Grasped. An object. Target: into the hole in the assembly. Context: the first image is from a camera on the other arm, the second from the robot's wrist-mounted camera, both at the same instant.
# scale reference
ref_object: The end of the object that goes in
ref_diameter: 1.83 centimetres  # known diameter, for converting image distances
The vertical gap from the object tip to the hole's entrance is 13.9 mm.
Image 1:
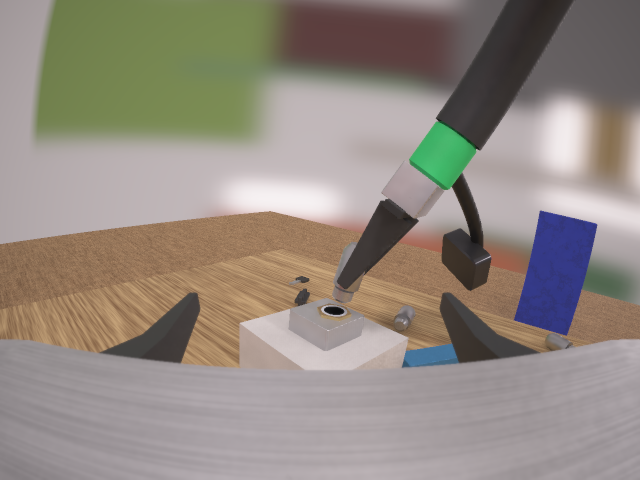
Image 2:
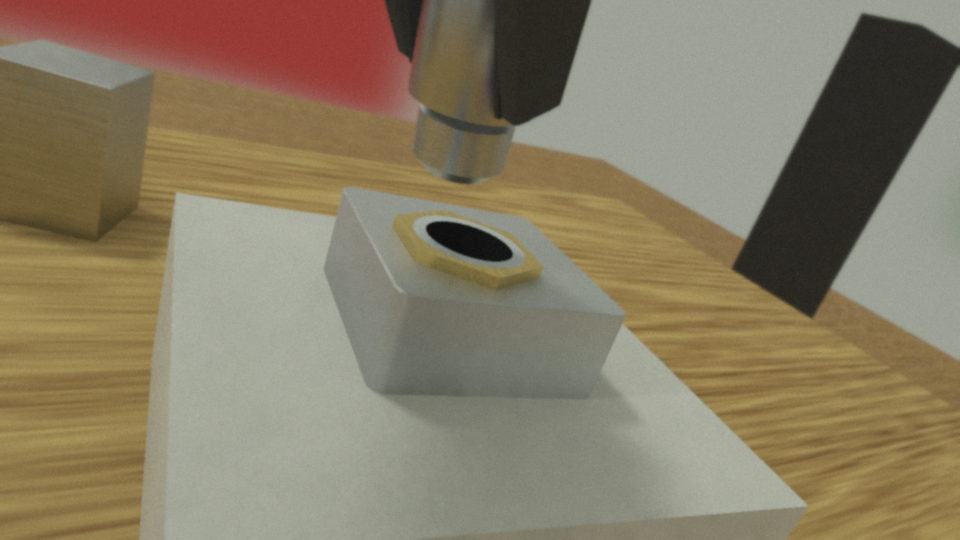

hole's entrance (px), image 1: x=334, y=310
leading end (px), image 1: x=340, y=299
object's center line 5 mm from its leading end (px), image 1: x=342, y=294
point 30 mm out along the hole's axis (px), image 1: x=338, y=280
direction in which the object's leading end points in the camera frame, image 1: [-0.29, 0.93, 0.23]
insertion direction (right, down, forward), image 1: [-0.10, 0.97, 0.23]
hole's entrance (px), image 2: x=469, y=240
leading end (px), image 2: x=455, y=168
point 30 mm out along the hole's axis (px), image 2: x=517, y=98
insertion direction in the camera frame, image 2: [-0.31, 0.88, 0.37]
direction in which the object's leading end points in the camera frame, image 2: [-0.22, 0.82, 0.53]
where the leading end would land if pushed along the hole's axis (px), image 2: x=435, y=232
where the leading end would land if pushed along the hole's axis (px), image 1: x=338, y=313
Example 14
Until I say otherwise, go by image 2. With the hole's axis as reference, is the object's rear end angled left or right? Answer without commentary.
left
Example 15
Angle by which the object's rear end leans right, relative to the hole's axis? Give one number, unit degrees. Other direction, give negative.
-4
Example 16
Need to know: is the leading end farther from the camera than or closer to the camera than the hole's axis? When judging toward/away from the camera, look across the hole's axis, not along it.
closer
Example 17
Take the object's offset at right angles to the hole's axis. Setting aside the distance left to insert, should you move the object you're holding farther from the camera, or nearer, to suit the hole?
Farther
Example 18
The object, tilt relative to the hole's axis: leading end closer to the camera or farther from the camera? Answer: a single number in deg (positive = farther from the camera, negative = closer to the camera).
+10
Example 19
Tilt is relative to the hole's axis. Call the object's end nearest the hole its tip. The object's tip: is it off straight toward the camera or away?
Away, by 10°.
